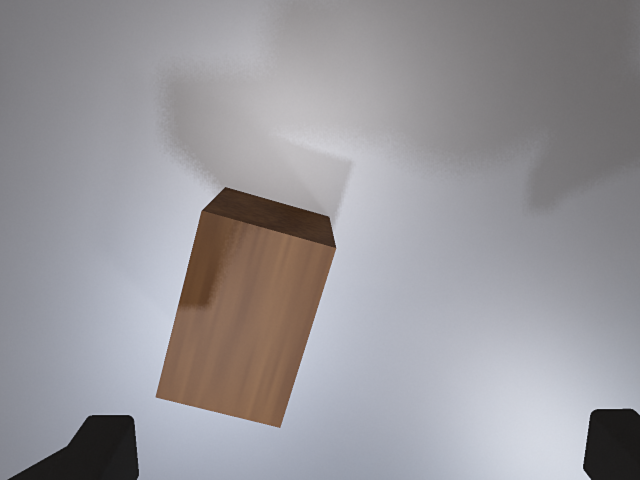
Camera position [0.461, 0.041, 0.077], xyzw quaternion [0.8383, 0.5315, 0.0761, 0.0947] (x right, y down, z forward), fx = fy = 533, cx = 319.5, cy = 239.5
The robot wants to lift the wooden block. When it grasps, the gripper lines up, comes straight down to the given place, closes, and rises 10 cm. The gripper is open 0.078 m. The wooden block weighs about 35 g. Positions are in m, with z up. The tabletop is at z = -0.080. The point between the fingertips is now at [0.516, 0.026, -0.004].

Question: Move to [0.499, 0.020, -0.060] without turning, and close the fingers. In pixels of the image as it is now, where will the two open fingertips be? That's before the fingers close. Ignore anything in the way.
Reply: [147, 274] and [439, 273]

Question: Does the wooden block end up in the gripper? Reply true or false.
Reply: true

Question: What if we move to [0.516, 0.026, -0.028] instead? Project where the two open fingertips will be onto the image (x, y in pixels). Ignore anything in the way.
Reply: [169, 375] and [528, 371]

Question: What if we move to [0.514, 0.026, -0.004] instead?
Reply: [131, 436] and [581, 430]
